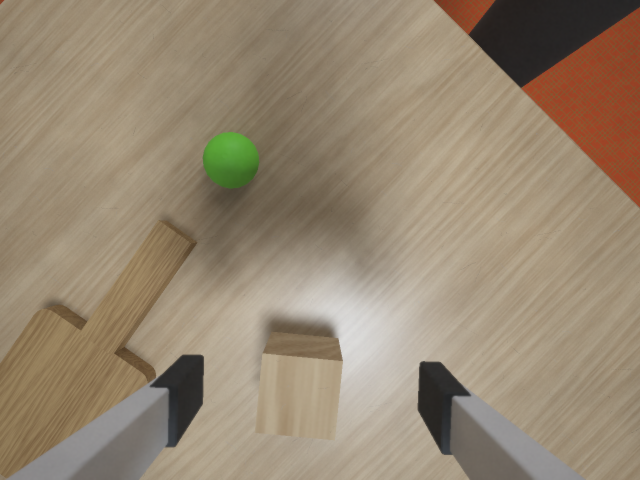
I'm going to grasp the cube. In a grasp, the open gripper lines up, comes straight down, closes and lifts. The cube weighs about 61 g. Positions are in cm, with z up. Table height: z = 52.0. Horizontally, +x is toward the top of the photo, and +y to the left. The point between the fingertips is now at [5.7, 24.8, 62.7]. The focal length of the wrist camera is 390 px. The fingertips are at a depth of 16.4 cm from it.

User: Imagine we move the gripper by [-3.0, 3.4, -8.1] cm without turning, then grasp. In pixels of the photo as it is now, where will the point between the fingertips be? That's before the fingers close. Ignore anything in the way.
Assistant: [258, 379]

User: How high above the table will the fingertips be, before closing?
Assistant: 2.6 cm

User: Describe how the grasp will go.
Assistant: A finger hits the cube on the way in.
